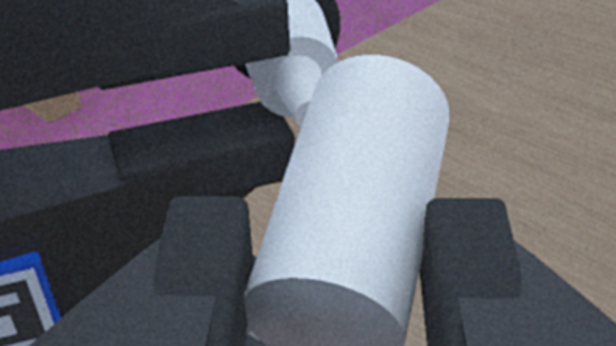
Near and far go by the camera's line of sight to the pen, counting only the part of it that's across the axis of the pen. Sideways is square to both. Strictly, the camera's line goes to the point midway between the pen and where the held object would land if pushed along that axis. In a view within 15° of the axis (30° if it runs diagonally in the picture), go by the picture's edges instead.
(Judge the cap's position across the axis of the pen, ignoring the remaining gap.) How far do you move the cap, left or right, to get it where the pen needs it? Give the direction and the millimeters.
9.2 mm left
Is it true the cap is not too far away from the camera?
Yes
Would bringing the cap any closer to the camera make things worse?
Yes
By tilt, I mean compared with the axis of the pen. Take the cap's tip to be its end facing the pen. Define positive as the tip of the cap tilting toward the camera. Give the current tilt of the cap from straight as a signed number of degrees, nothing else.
4.4
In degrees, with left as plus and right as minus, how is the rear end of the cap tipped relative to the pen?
+26.7°
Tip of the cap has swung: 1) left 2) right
2
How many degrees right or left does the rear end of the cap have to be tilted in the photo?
26.7° right.
